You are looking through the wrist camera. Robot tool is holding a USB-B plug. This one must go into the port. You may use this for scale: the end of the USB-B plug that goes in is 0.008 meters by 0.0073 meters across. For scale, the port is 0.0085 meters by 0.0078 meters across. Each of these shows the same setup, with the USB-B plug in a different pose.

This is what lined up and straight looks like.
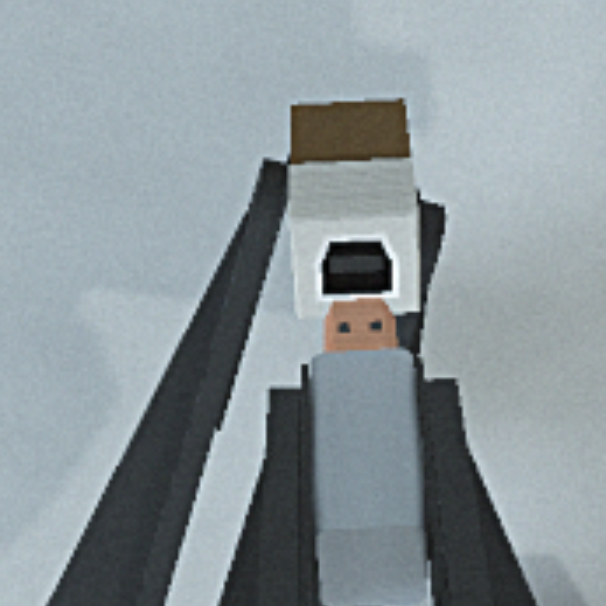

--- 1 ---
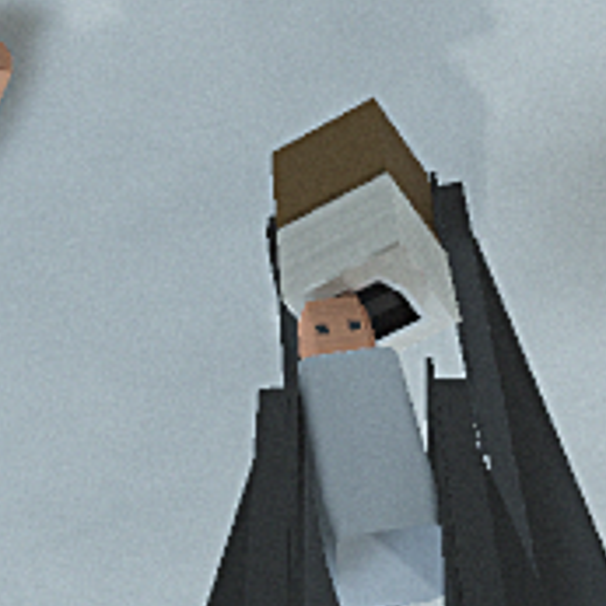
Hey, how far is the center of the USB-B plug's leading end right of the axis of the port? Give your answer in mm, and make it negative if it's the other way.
-5
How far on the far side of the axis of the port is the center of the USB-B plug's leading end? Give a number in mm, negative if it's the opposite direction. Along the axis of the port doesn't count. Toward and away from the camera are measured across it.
0
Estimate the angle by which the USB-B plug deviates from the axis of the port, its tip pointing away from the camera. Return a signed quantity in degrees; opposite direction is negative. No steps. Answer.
4
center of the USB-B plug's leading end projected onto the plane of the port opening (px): (332, 319)
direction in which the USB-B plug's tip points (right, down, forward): [-0.16, -0.57, 0.80]
